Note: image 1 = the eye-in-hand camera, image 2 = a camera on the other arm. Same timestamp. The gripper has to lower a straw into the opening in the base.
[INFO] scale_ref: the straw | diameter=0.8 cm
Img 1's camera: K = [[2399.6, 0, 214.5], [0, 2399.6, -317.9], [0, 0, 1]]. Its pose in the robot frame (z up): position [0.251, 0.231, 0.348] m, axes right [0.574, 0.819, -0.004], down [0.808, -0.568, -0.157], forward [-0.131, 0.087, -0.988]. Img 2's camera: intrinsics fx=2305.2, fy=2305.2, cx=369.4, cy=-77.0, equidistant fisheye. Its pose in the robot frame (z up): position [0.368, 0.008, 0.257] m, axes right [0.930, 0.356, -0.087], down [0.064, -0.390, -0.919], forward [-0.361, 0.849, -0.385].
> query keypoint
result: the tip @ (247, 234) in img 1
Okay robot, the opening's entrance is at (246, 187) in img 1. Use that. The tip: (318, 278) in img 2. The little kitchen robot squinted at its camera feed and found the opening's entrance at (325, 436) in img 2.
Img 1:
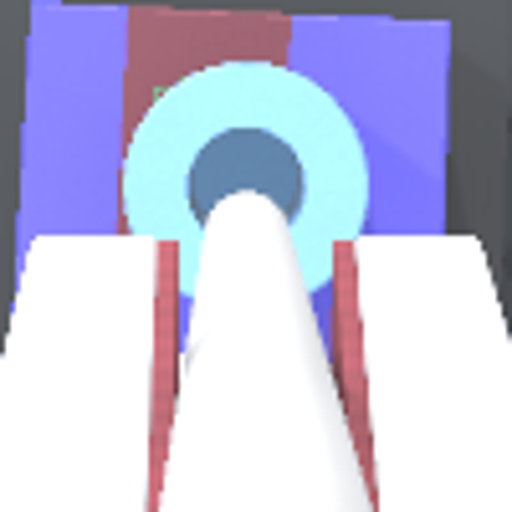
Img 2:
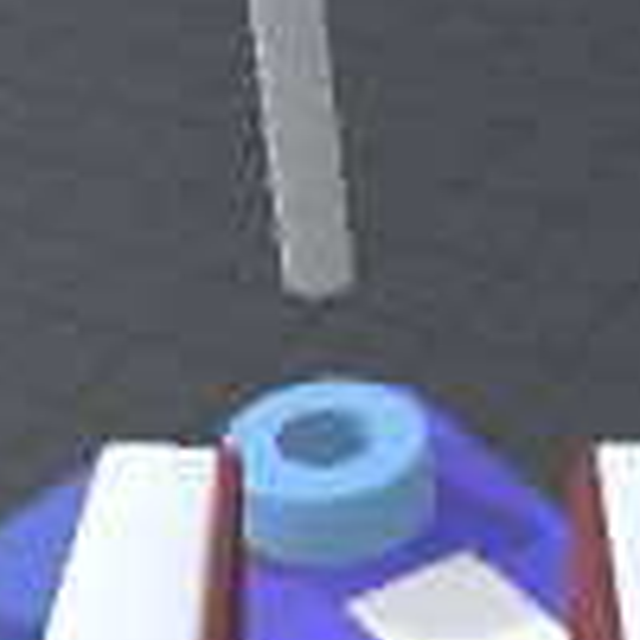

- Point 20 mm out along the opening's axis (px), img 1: (248, 197)
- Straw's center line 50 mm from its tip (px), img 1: (250, 285)
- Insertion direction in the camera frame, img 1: [0.00, 0.16, 0.99]
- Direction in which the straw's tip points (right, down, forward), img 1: [0.01, 0.15, 0.99]
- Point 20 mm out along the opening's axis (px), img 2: (309, 305)
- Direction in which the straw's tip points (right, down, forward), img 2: [0.09, 0.92, 0.39]
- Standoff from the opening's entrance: 25 mm
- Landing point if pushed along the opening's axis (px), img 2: (338, 448)
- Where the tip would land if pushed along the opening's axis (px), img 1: (244, 218)
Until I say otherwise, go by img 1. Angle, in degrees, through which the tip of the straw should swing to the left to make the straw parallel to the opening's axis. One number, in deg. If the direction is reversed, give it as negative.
0
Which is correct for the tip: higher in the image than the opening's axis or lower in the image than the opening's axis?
Lower
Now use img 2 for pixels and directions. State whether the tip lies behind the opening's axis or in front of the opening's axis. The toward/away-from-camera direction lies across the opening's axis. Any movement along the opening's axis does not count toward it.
In front
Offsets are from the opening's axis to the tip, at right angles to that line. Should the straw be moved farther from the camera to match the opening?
Yes
